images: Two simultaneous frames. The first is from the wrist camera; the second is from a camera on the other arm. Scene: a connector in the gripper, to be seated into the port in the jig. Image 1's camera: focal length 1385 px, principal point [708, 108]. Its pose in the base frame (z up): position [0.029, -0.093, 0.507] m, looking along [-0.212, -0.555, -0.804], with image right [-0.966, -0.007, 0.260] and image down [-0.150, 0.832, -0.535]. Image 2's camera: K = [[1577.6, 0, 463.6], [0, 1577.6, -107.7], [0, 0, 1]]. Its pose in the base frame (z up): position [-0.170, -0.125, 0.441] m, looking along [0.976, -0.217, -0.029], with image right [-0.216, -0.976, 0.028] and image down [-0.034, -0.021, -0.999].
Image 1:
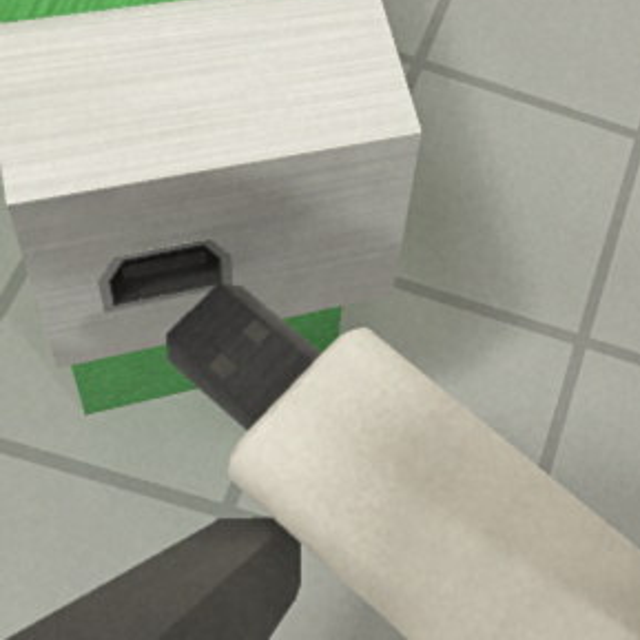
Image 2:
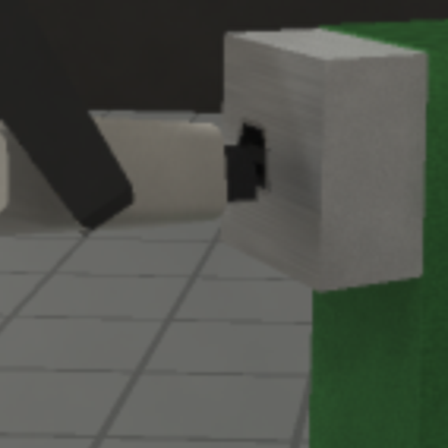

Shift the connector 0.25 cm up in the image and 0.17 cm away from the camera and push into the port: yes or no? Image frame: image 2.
No. Tilt the connector's back end 3.4° down in the image and 31.6° away from the camera, pivoting on its tip. Turn it 15.7° clockwise, as seen from its back end. Then make that move, and slide it straight in.
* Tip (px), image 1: [206, 323]
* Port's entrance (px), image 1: [166, 273]
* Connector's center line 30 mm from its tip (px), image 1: [476, 555]
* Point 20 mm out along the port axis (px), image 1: [213, 509]
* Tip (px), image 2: [231, 176]
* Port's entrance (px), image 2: [252, 155]
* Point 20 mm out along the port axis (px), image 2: [113, 168]
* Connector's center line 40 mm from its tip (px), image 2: [32, 175]
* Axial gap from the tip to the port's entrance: 0.42 cm
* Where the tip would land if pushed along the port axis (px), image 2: [259, 173]
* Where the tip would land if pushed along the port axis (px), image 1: [196, 278]
